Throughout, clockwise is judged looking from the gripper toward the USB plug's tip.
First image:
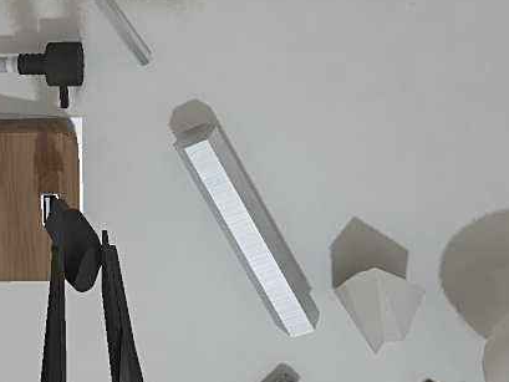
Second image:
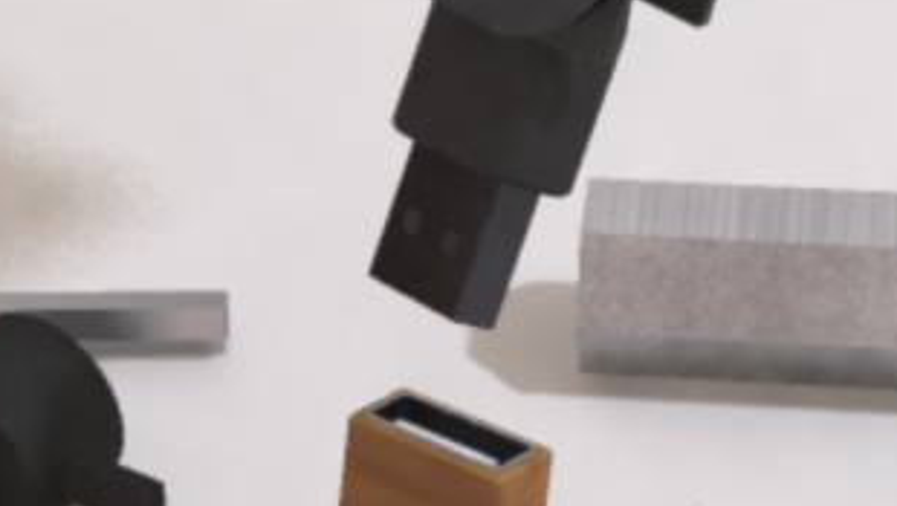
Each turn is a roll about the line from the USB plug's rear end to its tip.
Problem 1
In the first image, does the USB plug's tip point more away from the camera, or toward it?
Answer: away
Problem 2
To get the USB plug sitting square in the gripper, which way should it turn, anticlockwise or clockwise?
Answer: anticlockwise
